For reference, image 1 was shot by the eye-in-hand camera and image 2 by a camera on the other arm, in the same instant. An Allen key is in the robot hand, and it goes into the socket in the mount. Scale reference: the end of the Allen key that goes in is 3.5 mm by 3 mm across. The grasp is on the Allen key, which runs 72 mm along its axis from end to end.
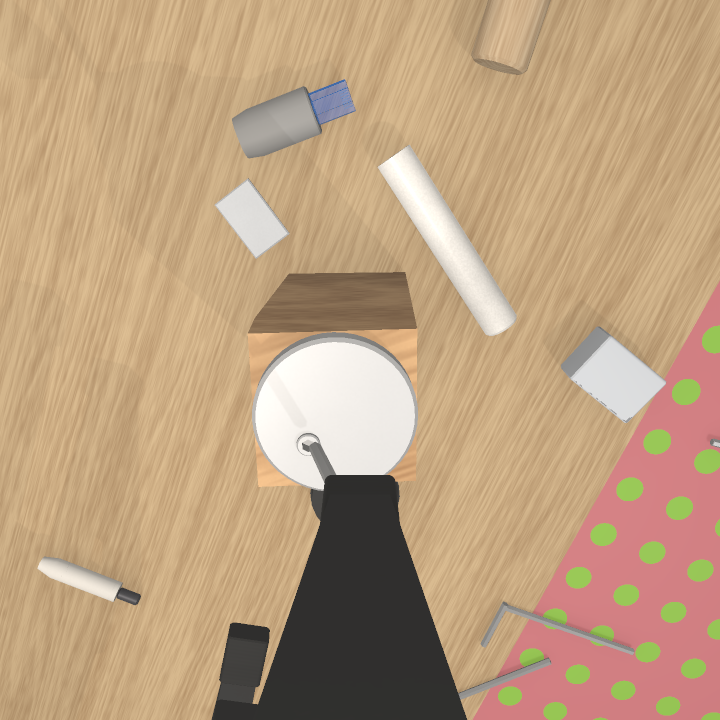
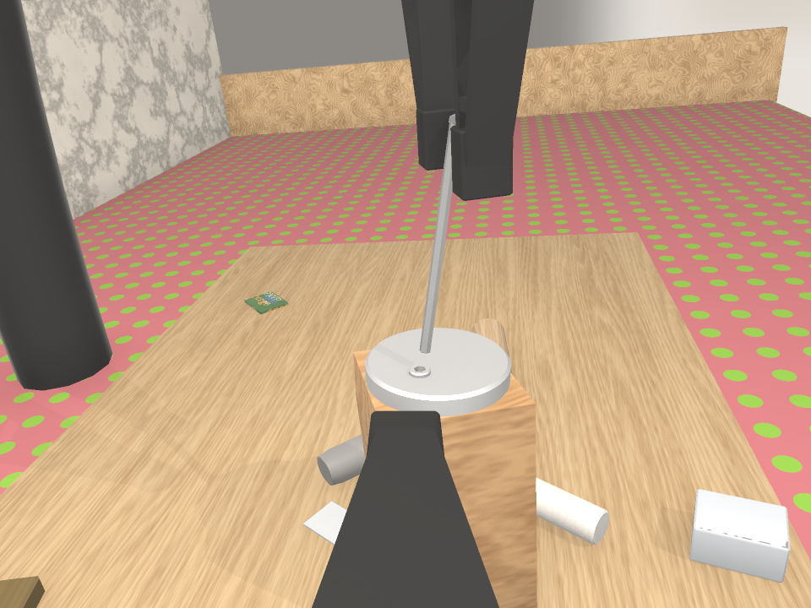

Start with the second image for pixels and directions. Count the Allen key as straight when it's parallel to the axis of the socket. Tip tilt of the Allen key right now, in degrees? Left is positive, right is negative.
+8°

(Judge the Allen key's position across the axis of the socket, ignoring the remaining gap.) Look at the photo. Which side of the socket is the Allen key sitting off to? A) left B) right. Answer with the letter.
B

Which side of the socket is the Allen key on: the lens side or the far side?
the far side

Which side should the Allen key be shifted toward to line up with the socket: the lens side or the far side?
the lens side

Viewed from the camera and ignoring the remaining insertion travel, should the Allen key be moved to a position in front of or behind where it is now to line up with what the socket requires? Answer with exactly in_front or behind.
in_front

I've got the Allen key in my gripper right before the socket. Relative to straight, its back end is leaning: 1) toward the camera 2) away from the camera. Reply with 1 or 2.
2
